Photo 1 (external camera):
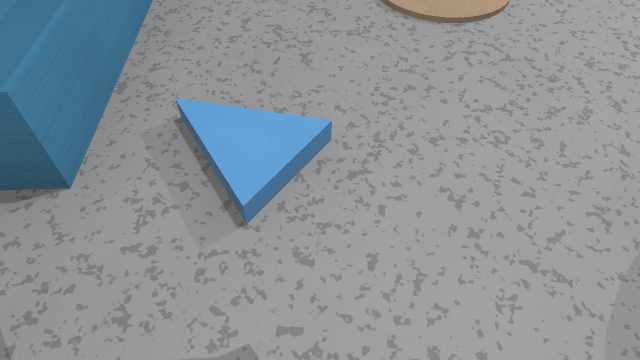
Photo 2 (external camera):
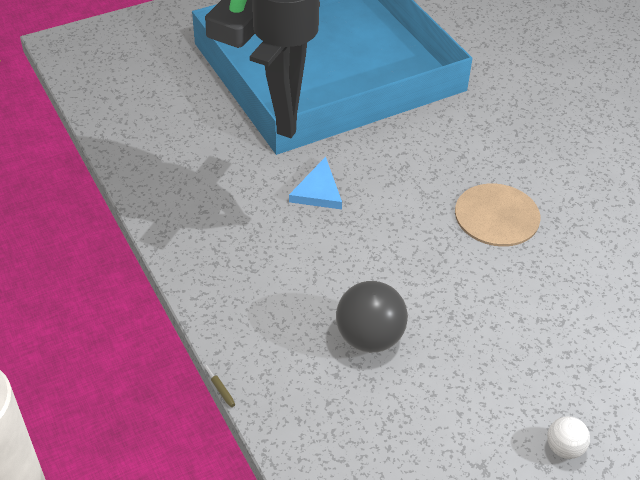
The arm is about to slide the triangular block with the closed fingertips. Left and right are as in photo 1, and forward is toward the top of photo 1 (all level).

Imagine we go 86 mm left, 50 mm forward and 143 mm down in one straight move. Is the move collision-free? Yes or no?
Yes
